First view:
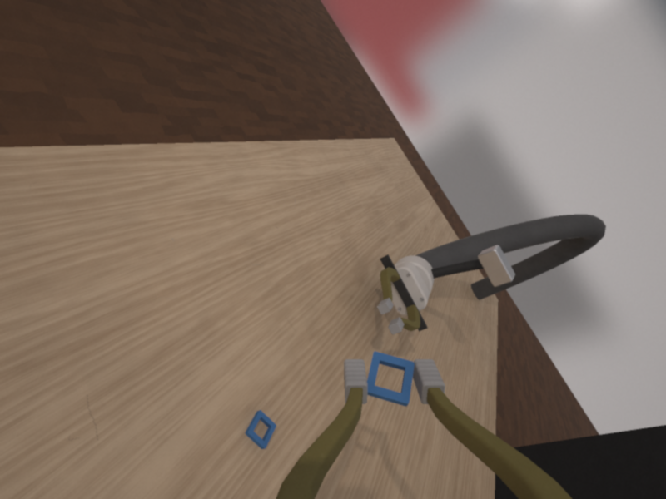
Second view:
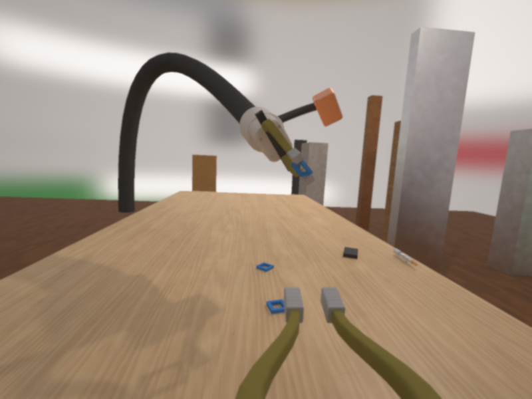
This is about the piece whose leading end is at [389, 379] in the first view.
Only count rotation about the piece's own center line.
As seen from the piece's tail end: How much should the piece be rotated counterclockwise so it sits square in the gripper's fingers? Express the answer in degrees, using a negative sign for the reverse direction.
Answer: 16

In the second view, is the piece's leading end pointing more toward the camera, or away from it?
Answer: toward
